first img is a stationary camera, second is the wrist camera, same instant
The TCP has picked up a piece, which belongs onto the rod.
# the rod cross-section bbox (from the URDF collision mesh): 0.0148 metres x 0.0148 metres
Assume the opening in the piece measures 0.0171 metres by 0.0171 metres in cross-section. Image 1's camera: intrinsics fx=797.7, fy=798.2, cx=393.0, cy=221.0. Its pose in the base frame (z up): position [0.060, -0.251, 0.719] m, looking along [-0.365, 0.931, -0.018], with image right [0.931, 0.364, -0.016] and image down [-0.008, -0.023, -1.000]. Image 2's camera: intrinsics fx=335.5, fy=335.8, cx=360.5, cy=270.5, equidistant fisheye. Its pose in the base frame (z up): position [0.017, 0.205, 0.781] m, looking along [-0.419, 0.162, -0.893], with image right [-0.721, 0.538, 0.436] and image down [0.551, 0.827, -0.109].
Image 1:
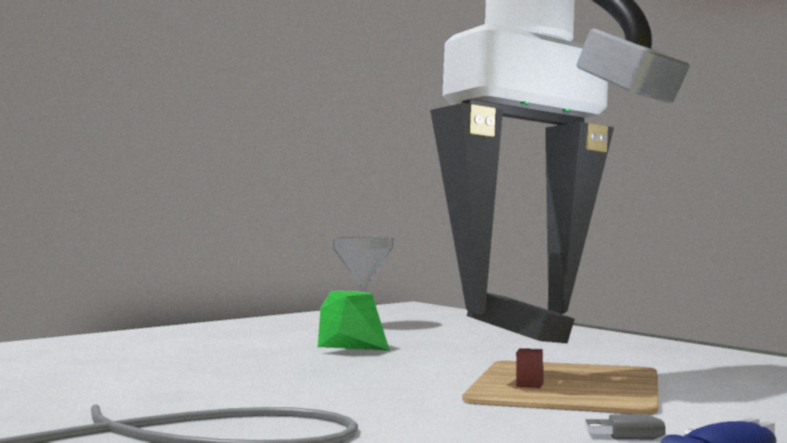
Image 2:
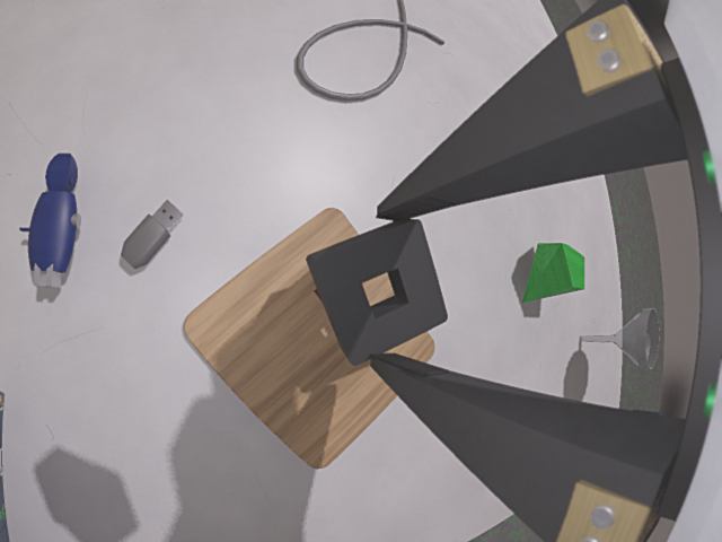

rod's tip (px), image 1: (529, 350)
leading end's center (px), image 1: (517, 330)
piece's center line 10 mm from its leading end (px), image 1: (521, 314)
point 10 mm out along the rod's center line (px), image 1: (529, 334)
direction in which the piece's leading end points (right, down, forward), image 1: [-0.28, 0.96, -0.01]
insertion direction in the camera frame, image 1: [0.02, 1.00, 0.02]
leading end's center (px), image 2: (373, 286)
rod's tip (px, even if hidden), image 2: (347, 291)
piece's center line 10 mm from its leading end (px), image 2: (380, 290)
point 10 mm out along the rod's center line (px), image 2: (355, 290)
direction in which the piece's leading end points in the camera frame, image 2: [-0.30, -0.15, 0.94]
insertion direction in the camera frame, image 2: [-0.44, 0.11, 0.89]
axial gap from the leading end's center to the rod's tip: 0.0116 m
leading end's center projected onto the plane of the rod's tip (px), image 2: (362, 287)
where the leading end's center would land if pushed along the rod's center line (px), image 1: (517, 348)
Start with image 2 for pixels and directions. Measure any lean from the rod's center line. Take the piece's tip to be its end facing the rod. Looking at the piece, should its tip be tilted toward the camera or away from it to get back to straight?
toward
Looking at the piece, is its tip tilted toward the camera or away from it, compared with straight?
away
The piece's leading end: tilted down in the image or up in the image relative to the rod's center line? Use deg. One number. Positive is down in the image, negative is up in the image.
-14
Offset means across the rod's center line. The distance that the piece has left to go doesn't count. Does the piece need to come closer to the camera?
Yes.
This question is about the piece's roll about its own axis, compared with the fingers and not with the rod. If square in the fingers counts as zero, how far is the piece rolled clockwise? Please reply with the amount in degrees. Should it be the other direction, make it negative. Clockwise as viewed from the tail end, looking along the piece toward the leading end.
-26
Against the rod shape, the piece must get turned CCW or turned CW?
CCW
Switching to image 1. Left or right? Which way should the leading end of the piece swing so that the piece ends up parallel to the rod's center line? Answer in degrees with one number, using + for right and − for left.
+17
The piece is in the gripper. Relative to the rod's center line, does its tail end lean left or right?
right
